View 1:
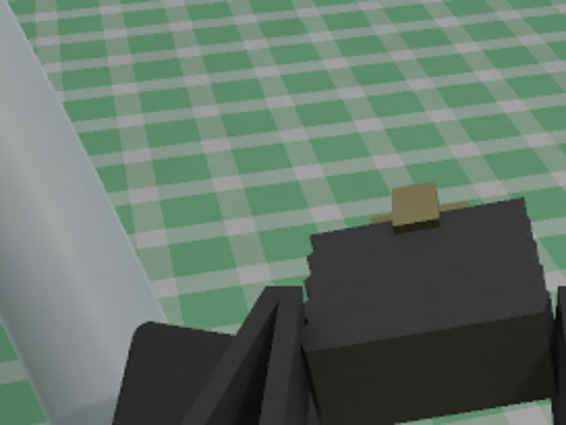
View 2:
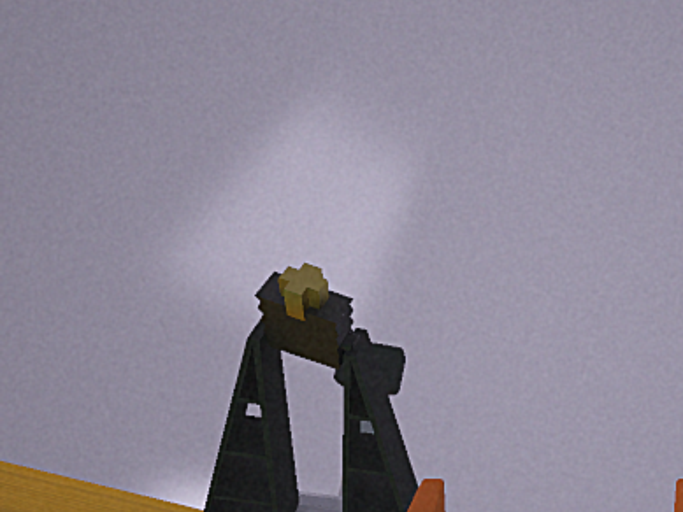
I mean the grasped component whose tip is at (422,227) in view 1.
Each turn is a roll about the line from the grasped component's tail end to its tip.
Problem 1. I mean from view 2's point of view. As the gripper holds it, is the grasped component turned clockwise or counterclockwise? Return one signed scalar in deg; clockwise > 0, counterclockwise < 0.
10
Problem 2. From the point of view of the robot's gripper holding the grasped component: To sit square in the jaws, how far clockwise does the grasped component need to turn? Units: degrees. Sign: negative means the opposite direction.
10
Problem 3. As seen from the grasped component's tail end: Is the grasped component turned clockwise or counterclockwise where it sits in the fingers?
counterclockwise
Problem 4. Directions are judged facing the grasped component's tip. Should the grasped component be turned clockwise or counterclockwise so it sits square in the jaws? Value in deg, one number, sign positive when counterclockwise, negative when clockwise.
10
